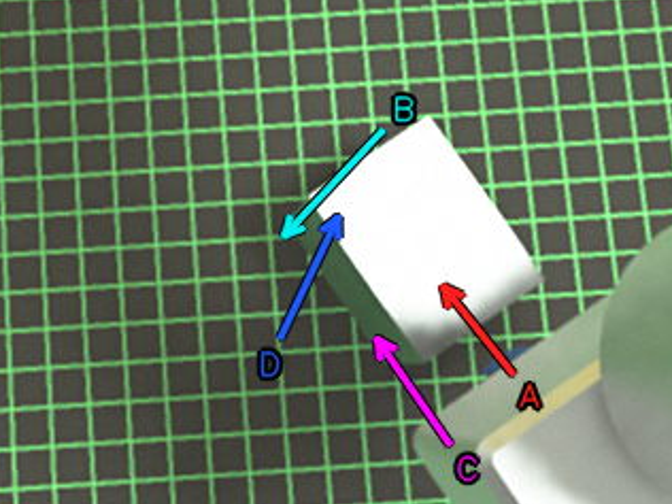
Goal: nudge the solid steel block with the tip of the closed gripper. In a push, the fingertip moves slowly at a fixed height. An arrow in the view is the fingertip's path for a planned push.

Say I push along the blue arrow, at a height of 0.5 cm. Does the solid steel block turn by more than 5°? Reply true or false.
true
